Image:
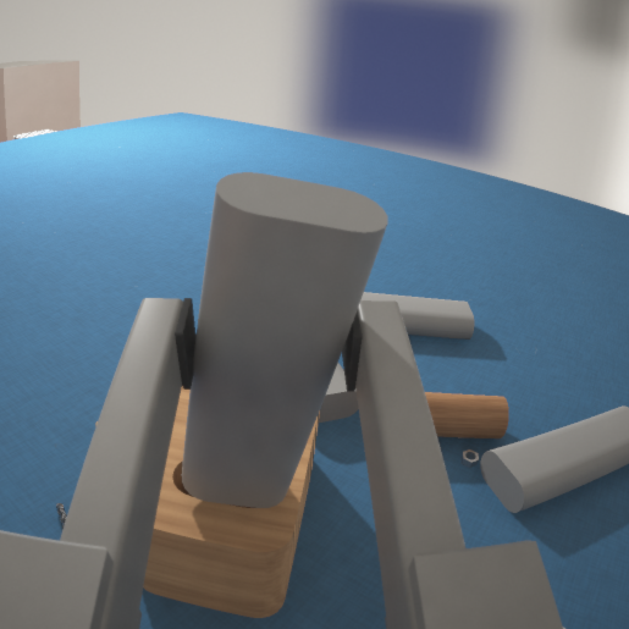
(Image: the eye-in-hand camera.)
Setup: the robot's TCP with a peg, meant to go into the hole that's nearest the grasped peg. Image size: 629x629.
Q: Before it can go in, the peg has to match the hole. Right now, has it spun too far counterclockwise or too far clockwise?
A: counterclockwise
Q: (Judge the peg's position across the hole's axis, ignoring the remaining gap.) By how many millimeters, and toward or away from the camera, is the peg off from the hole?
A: 3.7 mm toward the camera.
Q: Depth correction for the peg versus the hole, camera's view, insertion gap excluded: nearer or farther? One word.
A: farther
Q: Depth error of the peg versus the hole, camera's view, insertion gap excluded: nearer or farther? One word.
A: nearer
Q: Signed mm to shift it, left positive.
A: 3.6 mm
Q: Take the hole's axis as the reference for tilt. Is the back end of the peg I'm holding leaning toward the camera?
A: Yes.
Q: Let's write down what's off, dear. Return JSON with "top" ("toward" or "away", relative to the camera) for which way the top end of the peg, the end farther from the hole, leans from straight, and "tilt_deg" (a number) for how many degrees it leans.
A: {"top": "toward", "tilt_deg": 10.5}
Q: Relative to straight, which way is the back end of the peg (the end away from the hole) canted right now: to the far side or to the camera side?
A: Camera side
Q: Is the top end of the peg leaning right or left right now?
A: Right
